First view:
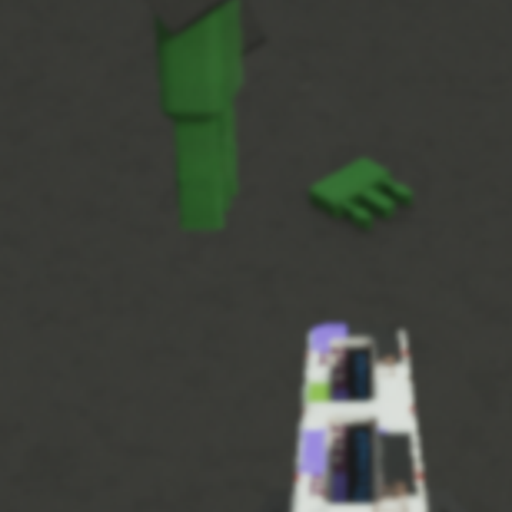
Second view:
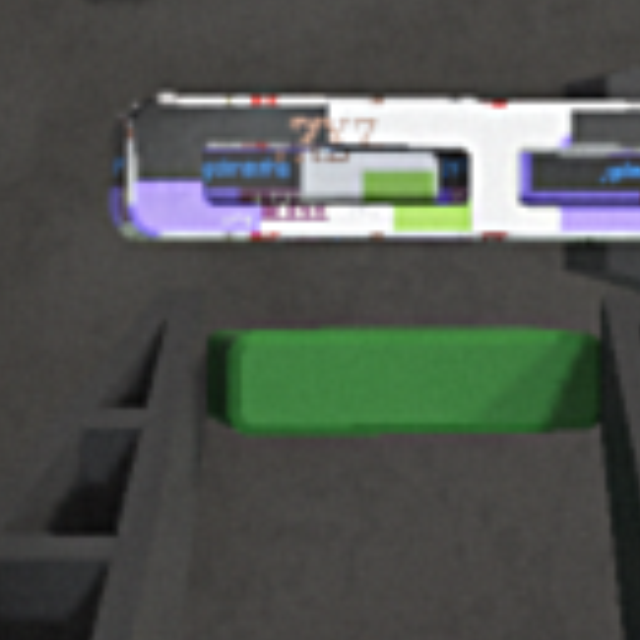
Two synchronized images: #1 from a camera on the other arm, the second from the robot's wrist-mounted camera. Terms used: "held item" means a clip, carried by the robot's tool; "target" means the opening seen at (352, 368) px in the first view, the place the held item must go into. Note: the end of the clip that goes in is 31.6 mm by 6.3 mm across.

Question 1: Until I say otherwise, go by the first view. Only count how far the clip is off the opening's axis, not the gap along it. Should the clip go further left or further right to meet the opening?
right

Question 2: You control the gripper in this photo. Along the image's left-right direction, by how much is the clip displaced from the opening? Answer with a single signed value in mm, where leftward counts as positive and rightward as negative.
+22 mm

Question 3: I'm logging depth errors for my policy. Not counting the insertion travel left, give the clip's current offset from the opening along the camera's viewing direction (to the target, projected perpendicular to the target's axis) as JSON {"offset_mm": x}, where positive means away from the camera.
{"offset_mm": 6}

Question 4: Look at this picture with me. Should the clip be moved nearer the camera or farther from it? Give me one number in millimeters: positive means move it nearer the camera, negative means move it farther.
+6 mm
